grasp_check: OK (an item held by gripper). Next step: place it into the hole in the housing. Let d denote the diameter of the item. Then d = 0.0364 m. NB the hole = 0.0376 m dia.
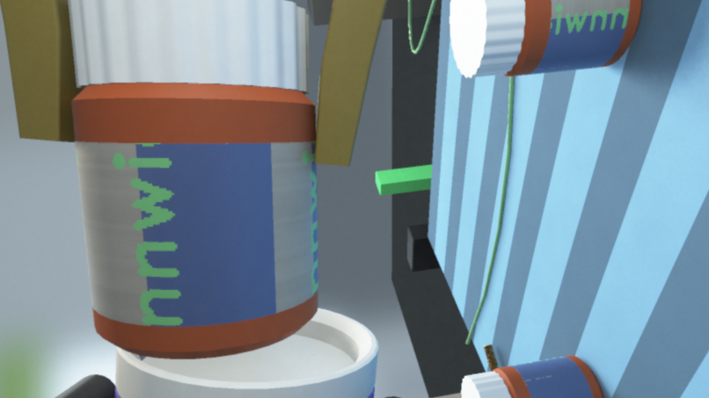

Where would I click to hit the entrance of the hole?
[254, 333]

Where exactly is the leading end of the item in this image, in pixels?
[213, 320]

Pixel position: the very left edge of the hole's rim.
[140, 332]

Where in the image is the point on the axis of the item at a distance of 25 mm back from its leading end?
[205, 175]

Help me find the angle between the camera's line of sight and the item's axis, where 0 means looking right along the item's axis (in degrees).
70.5

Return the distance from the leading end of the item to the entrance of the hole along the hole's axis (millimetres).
2.2

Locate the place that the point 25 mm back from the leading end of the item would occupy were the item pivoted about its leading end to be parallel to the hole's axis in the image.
[220, 175]

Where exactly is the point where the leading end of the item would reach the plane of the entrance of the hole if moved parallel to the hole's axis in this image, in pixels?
[212, 332]

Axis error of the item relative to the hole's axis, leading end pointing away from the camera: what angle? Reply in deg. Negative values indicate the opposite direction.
2.3

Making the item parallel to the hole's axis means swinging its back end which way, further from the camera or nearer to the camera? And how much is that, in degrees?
2.3 deg further

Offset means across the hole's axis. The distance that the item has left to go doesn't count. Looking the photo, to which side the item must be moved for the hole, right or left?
Right

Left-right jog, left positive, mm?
-7.1 mm

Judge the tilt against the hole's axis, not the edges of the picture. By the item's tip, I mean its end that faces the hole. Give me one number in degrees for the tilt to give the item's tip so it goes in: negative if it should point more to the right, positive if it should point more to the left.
+5.3°
